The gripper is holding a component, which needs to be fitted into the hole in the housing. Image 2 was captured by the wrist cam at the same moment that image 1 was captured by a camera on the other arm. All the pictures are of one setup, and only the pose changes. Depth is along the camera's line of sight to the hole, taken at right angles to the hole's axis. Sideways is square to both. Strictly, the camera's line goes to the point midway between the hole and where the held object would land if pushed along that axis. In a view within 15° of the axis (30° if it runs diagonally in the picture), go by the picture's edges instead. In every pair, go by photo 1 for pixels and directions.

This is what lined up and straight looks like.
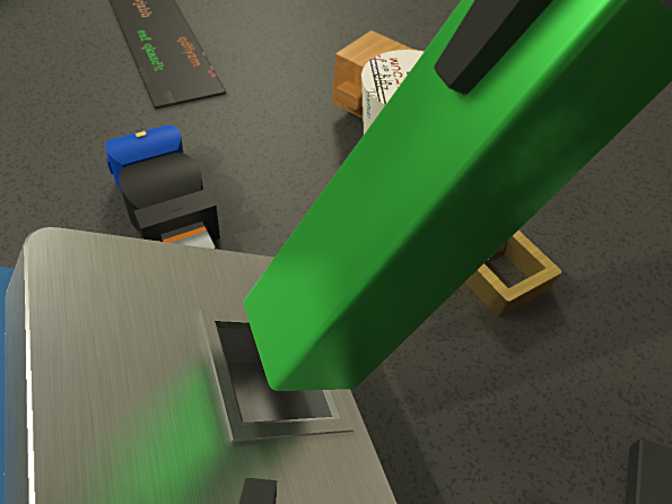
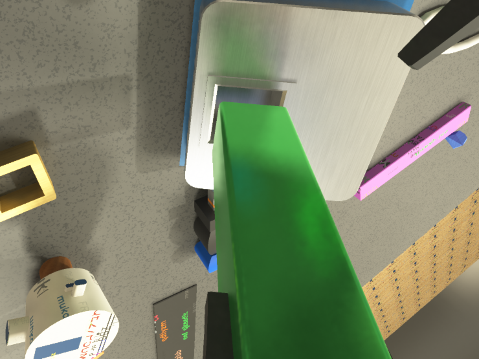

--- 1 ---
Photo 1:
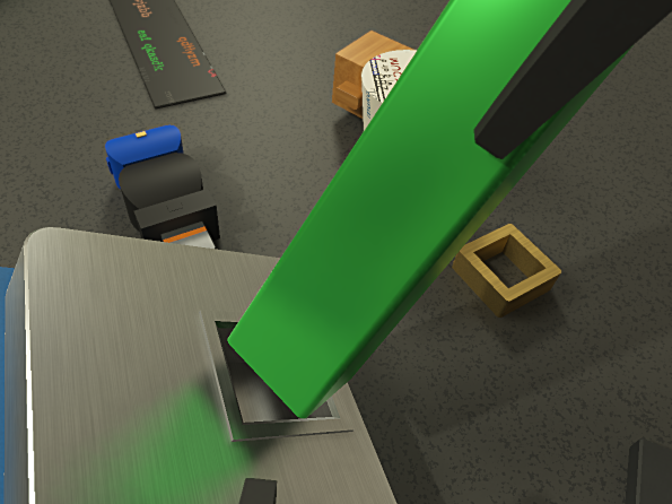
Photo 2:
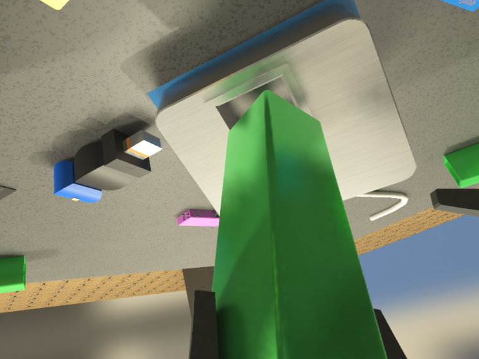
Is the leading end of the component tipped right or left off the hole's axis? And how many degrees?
right, 3 deg
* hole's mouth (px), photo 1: (277, 369)
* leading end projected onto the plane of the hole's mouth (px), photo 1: (276, 377)

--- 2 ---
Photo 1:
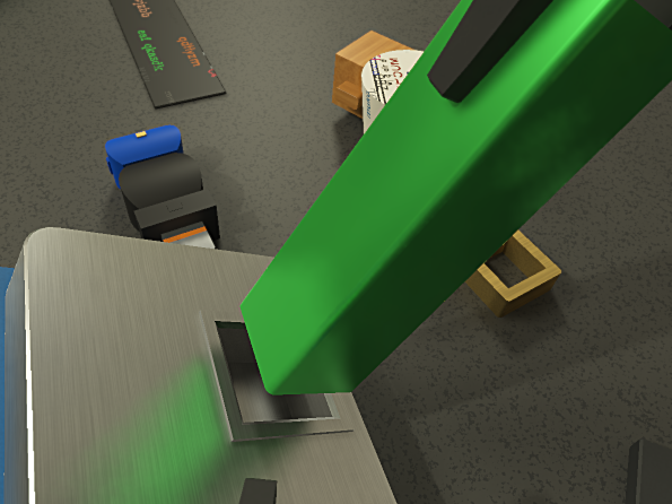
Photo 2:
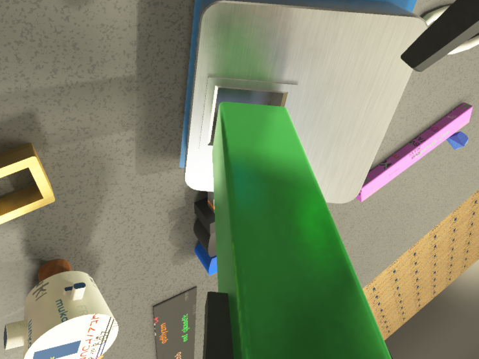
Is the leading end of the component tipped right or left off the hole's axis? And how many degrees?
0 deg
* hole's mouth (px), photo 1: (277, 369)
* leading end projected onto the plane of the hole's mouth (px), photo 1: (277, 369)

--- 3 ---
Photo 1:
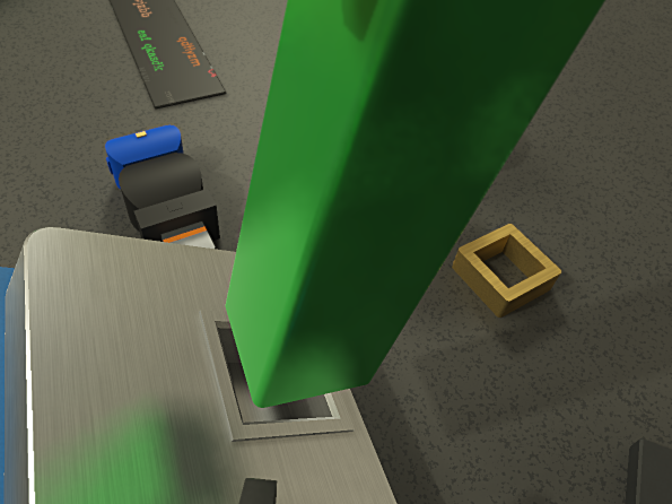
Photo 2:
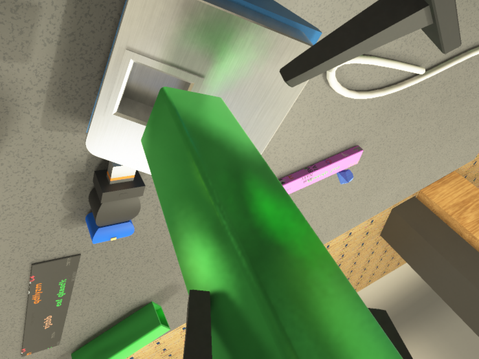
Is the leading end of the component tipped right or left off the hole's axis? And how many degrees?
right, 11 deg
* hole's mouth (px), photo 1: (277, 369)
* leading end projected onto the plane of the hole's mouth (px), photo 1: (245, 400)

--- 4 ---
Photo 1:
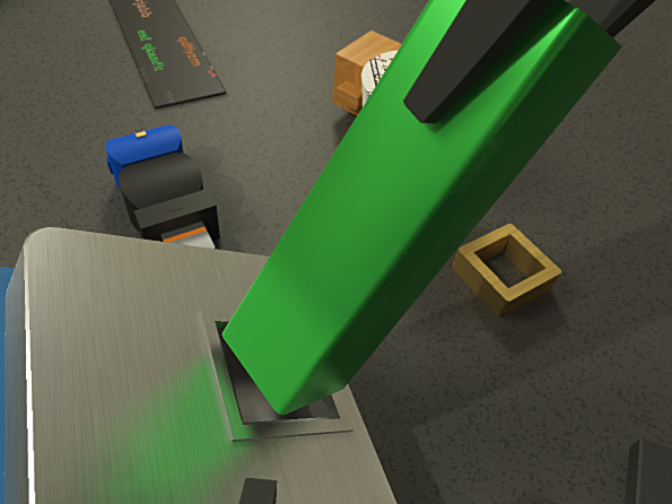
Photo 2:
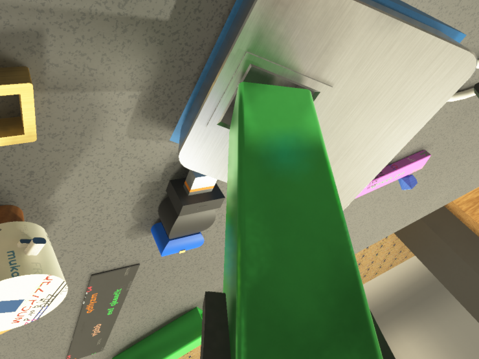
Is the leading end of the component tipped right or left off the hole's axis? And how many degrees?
right, 4 deg
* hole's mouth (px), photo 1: (277, 369)
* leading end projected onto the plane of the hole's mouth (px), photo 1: (277, 369)
